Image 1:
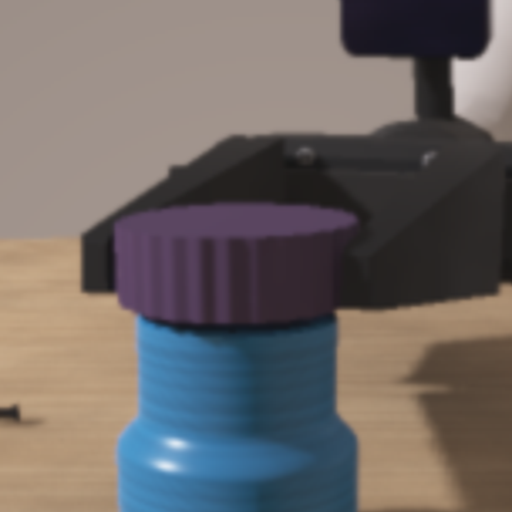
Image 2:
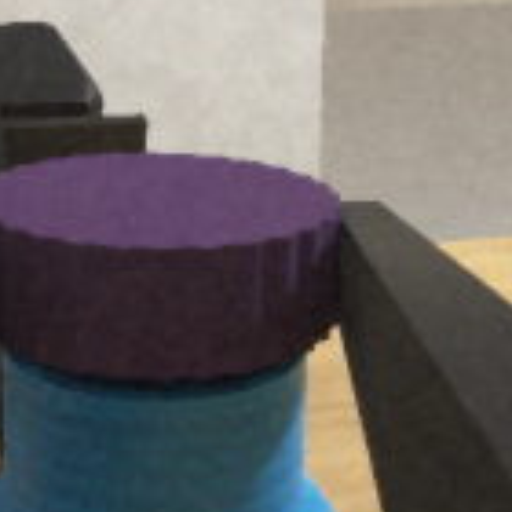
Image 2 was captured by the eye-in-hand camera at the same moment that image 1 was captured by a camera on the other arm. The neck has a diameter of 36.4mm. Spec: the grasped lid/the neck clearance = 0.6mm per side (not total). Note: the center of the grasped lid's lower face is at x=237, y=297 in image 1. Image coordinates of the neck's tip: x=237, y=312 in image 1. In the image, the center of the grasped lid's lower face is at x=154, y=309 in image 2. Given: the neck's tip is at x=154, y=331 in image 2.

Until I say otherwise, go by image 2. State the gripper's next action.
It's lined up and straight, so push it straight on.
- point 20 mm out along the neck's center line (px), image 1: x=236, y=201
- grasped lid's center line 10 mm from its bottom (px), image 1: x=236, y=242
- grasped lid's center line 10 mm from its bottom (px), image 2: x=155, y=228
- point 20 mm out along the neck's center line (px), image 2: x=155, y=169
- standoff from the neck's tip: 2.7 mm
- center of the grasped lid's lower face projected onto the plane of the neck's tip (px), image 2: x=154, y=331
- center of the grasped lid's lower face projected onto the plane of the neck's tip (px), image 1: x=237, y=311
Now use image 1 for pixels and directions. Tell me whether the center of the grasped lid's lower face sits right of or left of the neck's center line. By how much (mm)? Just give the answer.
right, 0.1 mm
